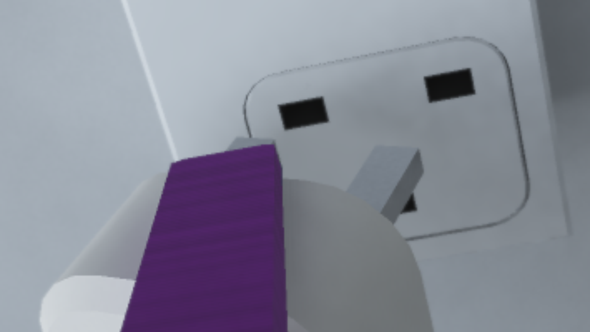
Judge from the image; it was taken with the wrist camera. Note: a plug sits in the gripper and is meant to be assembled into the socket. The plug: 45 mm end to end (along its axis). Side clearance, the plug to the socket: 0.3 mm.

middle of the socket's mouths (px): (388, 151)
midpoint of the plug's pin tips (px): (342, 206)
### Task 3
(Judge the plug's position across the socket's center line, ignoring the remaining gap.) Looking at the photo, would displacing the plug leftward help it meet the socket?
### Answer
No
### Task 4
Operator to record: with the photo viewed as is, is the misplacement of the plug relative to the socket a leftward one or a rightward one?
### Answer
Leftward
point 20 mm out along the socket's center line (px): (397, 232)
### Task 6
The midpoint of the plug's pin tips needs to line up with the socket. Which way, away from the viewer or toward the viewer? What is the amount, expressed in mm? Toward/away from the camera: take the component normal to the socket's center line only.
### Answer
1 mm toward
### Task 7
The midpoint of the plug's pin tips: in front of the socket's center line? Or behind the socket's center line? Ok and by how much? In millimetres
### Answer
1 mm behind
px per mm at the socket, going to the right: 6.6
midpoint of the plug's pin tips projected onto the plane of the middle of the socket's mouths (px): (339, 158)
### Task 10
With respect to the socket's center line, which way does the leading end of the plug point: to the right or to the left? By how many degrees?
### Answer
24° right
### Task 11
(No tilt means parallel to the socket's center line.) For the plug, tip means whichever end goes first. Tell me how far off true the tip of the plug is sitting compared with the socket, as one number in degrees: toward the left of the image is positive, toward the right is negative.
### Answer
-24°
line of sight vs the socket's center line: 34°
